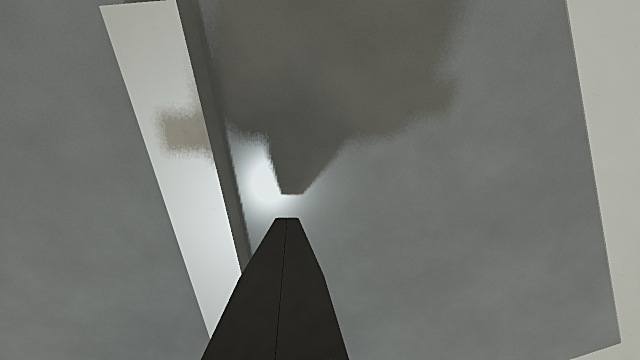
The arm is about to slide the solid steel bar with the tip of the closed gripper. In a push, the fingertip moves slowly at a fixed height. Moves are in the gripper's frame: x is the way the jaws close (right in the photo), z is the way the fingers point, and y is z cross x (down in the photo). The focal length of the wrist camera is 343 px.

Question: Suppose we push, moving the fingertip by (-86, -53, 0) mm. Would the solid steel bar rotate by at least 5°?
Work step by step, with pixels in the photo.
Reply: The push goes from (287, 219) to (98, 127).
In the photo, it goes mostly left.
The center of mass is at (208, 221). Projected to the push's height, it's at (205, 226).
The push's line passes above the center of mass.
Pushing left, above the center of mass, turns it counterclockwise.
Answer: Yes

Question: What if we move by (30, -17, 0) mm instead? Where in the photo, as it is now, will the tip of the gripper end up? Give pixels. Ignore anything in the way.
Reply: (343, 192)

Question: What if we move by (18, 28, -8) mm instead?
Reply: (319, 268)

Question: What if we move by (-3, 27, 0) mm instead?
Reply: (283, 258)

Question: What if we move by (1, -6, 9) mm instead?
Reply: (290, 201)
